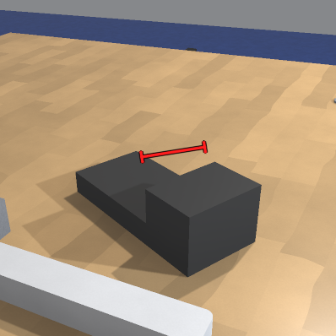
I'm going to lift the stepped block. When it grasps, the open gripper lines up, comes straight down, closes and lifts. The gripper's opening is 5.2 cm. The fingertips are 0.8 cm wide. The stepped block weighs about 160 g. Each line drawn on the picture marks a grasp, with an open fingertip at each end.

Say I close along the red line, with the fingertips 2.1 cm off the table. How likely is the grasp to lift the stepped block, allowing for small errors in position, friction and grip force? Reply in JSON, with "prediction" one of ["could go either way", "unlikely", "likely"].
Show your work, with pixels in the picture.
Open fingertips: [141, 156] and [204, 147]
Way in: clear.
Between the pads: nothing. They close 0.4 cm short of it.
Answer: {"prediction": "unlikely"}
